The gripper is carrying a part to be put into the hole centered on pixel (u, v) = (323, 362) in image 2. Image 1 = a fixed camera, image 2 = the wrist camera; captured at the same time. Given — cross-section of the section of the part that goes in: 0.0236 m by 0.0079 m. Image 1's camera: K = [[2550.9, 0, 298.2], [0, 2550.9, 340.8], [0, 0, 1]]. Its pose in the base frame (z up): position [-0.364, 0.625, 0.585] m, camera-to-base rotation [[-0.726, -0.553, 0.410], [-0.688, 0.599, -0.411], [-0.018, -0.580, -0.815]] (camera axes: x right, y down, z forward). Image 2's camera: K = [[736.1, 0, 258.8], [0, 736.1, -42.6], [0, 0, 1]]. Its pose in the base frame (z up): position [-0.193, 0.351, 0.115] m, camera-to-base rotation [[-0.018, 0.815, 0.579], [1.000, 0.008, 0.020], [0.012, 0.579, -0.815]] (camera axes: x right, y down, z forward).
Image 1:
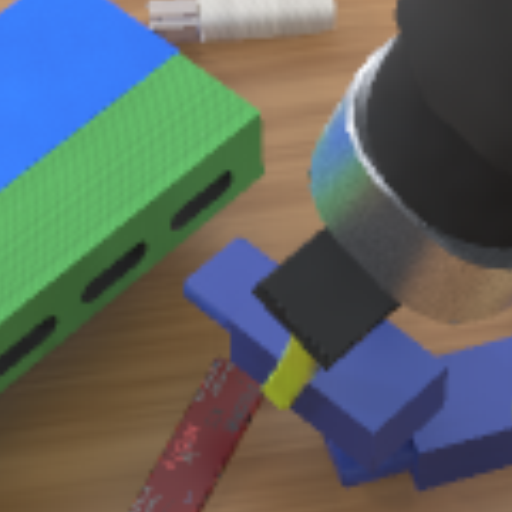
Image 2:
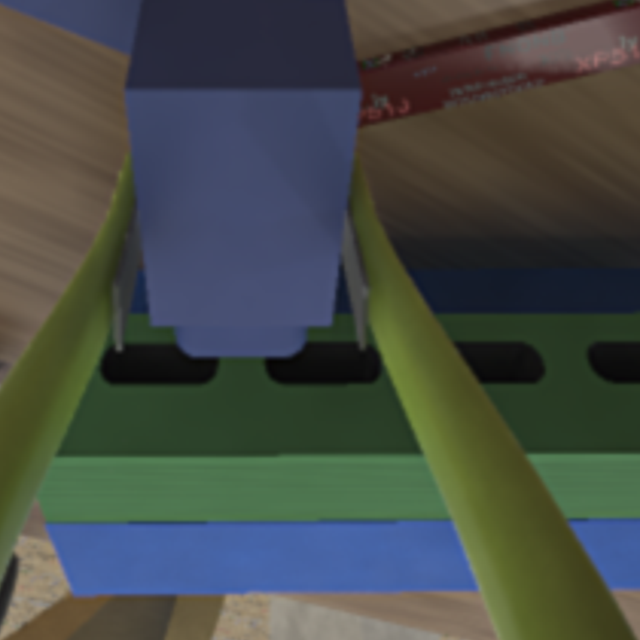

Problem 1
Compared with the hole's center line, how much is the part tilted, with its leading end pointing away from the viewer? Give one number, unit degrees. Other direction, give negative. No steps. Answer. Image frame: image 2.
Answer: -2
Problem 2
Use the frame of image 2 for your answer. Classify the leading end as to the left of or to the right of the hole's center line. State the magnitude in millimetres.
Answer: 16.1 mm left
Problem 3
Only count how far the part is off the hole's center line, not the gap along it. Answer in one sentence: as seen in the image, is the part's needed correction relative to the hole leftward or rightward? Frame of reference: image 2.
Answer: Its needed correction is rightward.
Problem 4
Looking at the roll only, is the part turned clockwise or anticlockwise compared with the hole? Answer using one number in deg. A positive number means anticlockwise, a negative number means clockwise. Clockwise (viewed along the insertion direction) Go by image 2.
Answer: 0
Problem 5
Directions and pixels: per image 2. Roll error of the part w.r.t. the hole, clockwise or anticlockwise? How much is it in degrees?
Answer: 0°
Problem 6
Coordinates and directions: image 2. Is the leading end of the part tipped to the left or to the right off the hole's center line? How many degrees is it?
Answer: 0°
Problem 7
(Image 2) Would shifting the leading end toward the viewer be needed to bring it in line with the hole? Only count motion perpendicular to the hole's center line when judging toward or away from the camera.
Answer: No
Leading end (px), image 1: [212, 266]
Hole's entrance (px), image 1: [114, 272]
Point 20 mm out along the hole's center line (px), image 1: [167, 313]
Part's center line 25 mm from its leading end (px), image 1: [280, 319]
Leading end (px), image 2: [241, 335]
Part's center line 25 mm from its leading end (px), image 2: [242, 252]
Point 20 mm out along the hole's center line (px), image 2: [330, 310]
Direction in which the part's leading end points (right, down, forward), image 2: [-0.02, 0.83, 0.56]
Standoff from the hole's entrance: 20.7 mm
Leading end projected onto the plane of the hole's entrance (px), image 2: [240, 389]
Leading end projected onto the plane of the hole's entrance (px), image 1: [157, 224]
